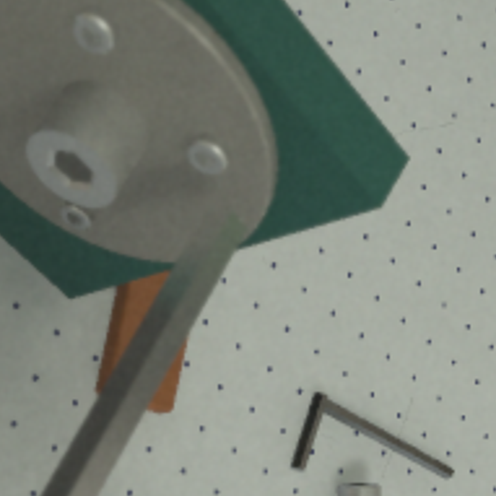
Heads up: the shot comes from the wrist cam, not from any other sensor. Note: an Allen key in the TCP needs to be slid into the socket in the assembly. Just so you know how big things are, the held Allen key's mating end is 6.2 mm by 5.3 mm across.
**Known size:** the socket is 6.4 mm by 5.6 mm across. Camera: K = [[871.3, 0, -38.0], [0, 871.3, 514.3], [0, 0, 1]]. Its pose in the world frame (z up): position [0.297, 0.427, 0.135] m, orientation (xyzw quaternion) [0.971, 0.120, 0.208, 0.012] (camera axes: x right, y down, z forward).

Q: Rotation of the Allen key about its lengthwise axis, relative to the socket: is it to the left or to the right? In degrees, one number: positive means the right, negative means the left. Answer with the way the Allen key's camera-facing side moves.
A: 2
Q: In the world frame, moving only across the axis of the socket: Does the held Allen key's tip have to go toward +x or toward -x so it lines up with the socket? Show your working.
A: Move to the right ≈ -19.9 mm, along [0.88, -0.32, 0.36]
Move away from the viewer ≈ 10.9 mm, along [0.34, -0.12, -0.93]
x: -19.9 × 0.88 + 10.9 × 0.34 = -13.8 mm
So: -x
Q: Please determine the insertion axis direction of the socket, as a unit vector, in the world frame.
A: [0.34, 0.94, 0.00]
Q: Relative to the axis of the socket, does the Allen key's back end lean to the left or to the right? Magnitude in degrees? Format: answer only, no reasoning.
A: right, 1°
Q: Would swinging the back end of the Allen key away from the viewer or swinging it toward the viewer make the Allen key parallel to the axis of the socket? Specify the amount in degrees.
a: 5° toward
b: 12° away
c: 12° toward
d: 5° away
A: d
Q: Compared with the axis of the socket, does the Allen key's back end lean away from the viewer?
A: no
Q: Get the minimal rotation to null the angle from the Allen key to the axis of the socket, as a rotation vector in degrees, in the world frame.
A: [4, -2, 1]
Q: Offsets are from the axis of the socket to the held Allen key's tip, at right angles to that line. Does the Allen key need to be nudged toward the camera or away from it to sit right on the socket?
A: Away from it
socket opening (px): [70, 170]
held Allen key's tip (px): [224, 223]
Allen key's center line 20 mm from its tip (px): [149, 354]
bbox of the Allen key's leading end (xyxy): [201, 205, 247, 240]
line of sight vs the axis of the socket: 59°
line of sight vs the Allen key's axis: 52°
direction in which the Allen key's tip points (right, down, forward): [0.50, -0.83, 0.24]
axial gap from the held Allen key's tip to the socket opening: 1.4 mm
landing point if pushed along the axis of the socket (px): [230, 214]
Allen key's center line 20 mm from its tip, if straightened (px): [142, 357]
